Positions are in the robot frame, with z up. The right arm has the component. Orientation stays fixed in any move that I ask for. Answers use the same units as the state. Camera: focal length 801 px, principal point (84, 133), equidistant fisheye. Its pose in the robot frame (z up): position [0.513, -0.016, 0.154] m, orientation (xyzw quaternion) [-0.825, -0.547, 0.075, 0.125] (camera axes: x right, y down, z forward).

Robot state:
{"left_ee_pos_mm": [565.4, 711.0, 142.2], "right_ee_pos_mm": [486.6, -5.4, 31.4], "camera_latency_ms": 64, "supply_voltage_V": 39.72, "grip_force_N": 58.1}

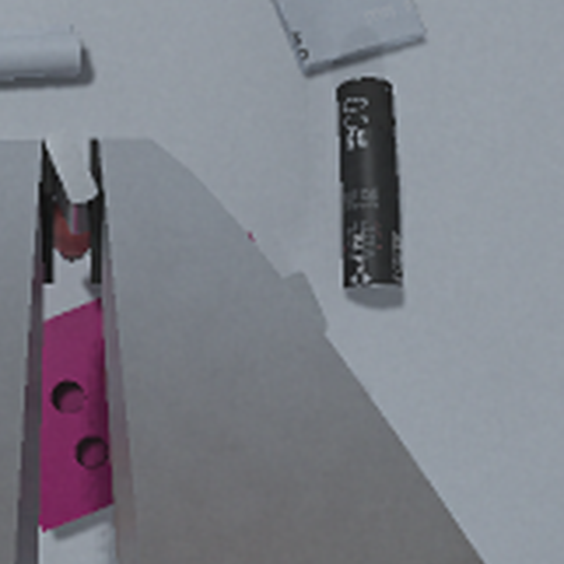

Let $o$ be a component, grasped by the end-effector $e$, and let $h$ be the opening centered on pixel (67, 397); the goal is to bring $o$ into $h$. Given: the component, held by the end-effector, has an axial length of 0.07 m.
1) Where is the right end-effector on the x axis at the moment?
486.6
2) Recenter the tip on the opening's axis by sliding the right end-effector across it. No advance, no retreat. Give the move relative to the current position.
[29.3, -13.4, 0.0]
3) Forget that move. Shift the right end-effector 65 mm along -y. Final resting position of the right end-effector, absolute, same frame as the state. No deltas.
[486.6, -70.4, 31.4]
